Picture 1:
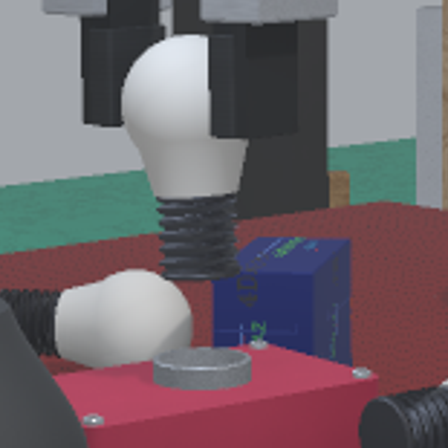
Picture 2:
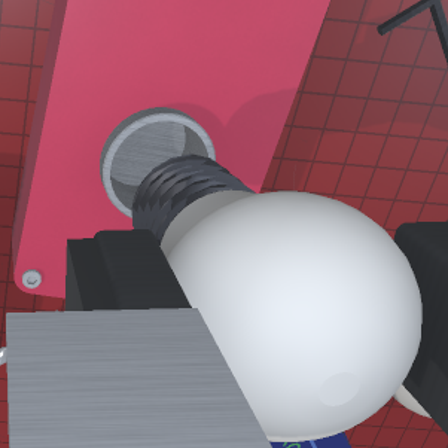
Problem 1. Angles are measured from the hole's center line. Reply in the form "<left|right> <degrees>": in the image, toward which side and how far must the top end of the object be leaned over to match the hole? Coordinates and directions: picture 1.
right 3

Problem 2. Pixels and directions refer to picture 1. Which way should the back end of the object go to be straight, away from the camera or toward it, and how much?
Toward the camera, 2 degrees.

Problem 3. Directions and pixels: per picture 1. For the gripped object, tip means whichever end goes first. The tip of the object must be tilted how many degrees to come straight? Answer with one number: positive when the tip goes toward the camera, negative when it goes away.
-2°

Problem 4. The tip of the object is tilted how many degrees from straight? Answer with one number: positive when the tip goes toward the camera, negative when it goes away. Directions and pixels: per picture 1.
+2°
